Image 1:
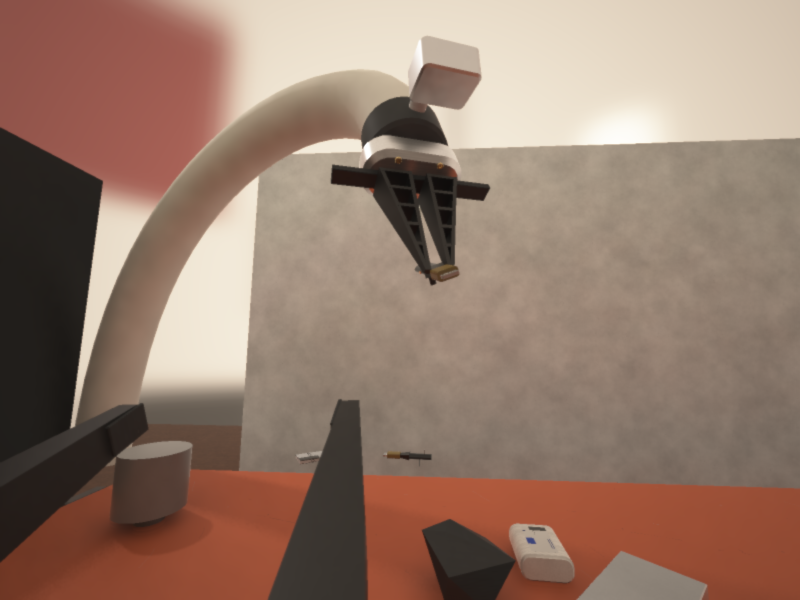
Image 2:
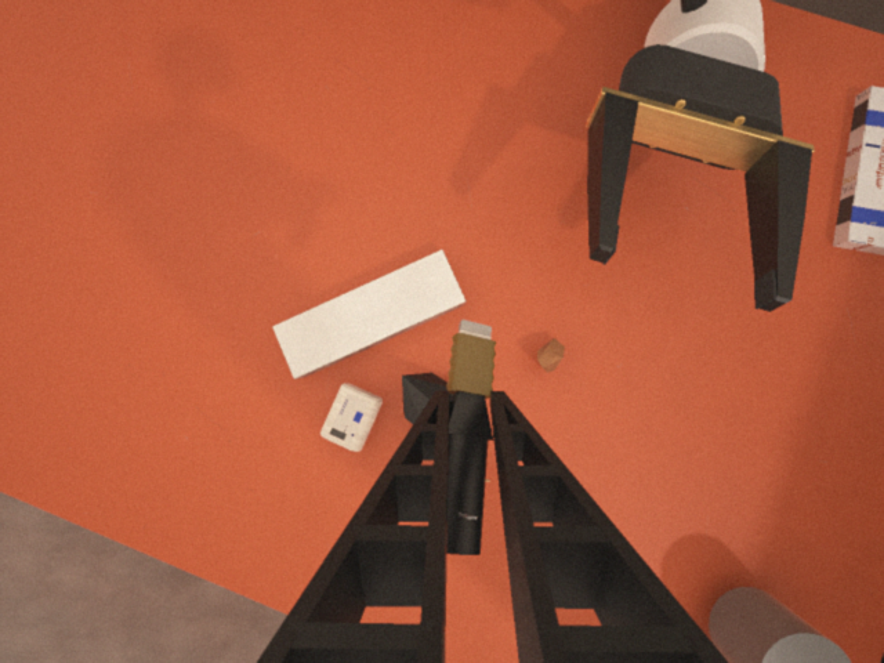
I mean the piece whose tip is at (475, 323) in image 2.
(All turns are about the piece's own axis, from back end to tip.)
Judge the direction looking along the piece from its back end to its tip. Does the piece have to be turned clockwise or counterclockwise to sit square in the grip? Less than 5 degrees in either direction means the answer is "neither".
counterclockwise
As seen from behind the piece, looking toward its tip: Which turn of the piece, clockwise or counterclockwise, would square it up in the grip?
counterclockwise
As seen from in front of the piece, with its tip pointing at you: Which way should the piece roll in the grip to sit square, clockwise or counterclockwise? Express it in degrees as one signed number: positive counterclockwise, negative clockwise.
-21
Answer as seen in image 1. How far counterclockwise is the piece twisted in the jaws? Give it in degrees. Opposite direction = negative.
+21
